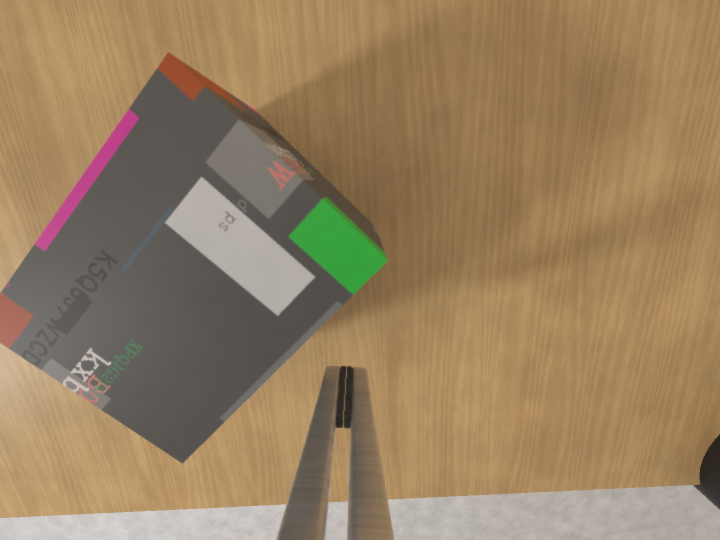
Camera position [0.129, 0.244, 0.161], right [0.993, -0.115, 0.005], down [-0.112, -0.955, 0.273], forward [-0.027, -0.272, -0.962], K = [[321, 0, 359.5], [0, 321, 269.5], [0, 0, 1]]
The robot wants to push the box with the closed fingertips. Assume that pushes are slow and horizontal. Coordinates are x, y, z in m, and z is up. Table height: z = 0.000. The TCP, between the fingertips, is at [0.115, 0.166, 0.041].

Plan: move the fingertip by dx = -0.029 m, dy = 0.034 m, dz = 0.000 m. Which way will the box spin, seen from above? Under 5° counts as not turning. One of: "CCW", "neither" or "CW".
neither

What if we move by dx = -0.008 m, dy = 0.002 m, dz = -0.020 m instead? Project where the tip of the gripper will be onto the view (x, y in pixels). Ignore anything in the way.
[330, 344]
